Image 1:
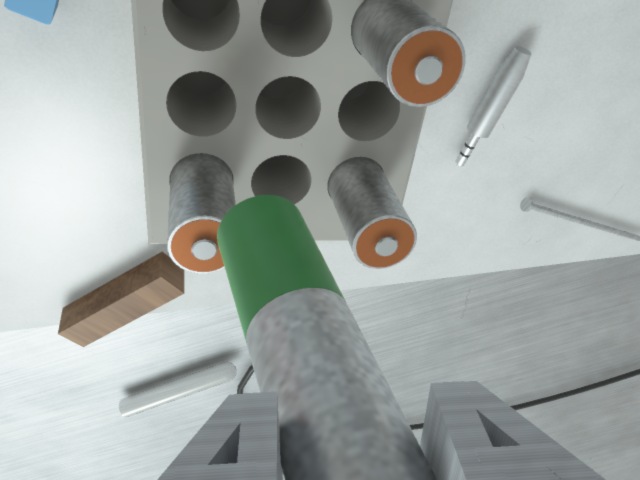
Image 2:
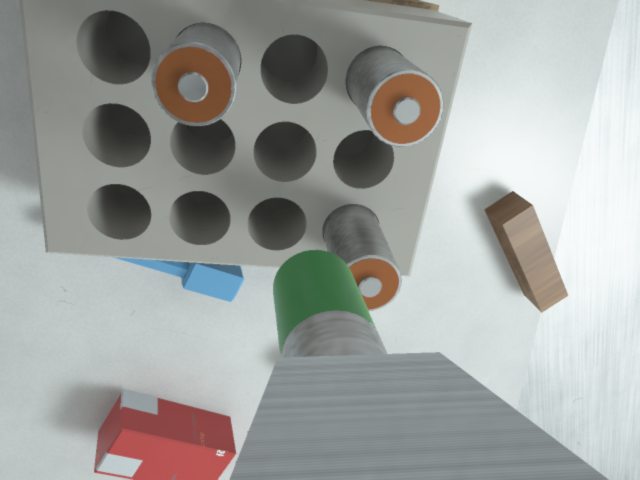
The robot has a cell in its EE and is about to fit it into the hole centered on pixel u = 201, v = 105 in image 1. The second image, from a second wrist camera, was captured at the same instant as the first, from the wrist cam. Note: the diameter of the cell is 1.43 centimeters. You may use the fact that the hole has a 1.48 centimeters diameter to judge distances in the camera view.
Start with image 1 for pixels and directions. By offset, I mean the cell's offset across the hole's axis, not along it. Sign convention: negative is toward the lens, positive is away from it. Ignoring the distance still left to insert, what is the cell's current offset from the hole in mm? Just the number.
5
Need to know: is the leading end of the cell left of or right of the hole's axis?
Right
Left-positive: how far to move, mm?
8 mm
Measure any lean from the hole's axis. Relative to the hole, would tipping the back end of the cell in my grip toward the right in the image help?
No
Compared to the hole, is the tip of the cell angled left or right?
Left.
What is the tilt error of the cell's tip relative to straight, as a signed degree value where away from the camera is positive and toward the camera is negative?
-2°
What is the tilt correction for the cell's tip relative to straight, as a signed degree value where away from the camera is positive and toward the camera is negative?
+2°
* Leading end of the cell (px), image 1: [260, 230]
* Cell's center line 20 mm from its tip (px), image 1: [294, 316]
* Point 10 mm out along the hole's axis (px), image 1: [202, 124]
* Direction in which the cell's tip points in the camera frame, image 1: [-0.31, -0.59, 0.75]
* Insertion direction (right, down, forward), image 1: [-0.19, -0.58, 0.79]
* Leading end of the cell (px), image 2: [313, 286]
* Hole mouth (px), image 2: [277, 224]
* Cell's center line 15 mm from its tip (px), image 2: [324, 329]
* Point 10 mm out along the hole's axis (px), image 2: [278, 243]
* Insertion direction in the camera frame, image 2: [-0.10, -0.46, 0.88]
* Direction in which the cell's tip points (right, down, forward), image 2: [-0.13, -0.35, 0.93]
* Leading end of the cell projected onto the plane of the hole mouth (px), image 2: [298, 194]
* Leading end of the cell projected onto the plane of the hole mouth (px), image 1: [241, 124]
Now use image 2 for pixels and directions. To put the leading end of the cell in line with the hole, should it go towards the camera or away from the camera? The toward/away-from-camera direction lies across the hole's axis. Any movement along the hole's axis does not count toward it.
Away
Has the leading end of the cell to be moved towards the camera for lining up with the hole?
No
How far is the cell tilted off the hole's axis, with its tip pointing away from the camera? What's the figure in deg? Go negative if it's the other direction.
7
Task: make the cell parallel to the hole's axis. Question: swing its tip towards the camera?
Yes
